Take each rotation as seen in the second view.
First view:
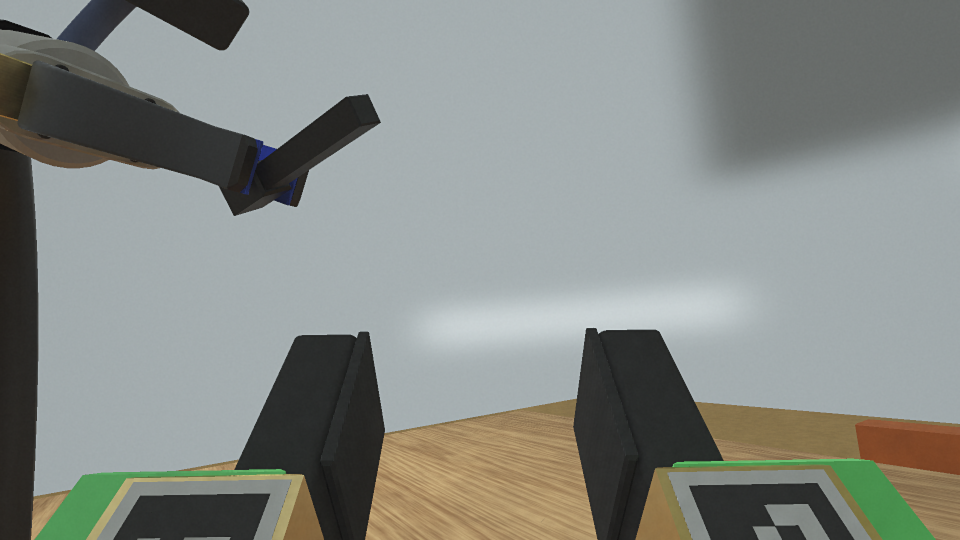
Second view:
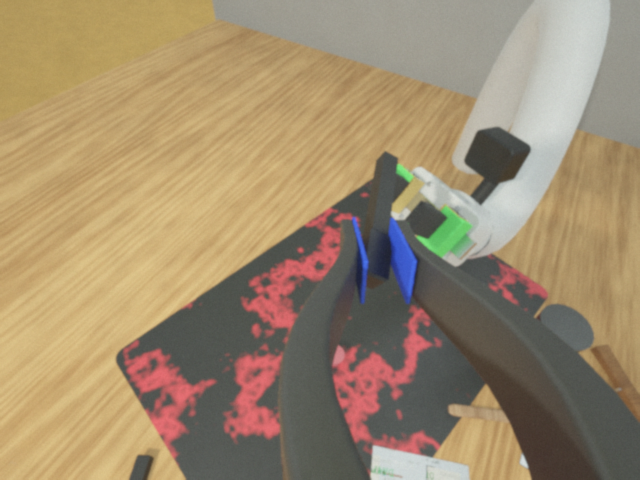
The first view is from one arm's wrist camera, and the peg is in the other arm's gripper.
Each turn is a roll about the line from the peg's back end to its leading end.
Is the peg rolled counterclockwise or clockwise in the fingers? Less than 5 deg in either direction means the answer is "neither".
clockwise
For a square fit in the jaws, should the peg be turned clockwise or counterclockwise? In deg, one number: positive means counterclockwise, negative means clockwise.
24
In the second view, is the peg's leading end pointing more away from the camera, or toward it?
away
